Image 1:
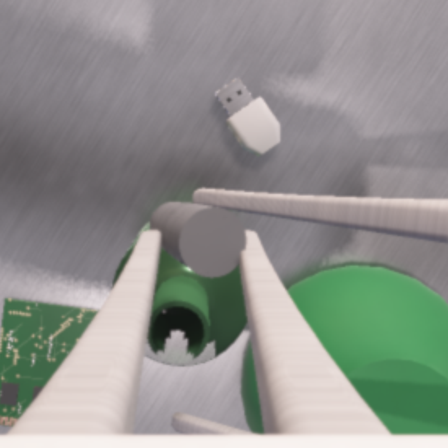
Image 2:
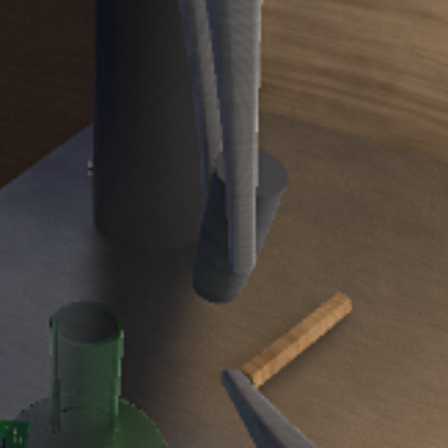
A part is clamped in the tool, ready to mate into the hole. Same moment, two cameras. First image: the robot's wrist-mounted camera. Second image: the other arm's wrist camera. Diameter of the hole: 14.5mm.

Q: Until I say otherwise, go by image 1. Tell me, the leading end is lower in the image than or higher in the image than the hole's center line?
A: Higher

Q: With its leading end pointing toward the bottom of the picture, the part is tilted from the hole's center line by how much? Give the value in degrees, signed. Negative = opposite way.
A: 1

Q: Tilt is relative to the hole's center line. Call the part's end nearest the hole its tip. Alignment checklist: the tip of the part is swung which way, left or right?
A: left
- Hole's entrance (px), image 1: (177, 332)
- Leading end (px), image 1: (173, 225)
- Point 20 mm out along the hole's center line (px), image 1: (175, 353)
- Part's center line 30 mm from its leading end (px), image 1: (206, 239)
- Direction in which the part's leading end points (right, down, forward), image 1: [-0.27, -0.04, 0.96]
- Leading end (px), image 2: (216, 282)
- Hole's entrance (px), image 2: (86, 323)
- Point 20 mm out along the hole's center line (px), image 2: (88, 251)
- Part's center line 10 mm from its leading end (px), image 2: (225, 254)
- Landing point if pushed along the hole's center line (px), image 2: (211, 316)
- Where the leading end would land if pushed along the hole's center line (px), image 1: (174, 221)

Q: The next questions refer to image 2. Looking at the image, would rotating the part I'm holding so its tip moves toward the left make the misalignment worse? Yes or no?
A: Yes
